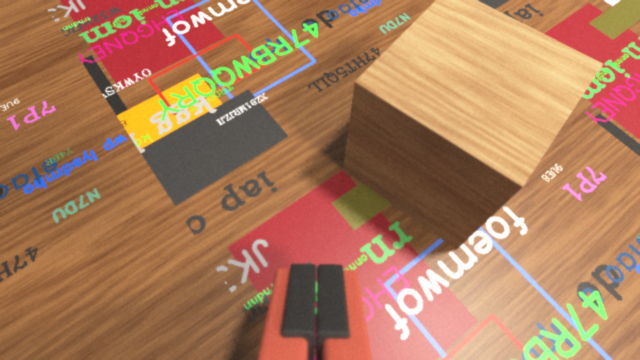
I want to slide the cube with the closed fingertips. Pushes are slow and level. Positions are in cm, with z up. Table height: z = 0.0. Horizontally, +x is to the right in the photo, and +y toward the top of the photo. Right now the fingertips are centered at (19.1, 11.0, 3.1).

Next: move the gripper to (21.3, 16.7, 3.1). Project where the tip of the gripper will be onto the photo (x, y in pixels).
(381, 119)

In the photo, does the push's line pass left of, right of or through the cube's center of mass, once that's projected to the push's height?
Left of it

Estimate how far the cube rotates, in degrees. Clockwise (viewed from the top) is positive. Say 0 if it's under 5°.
21
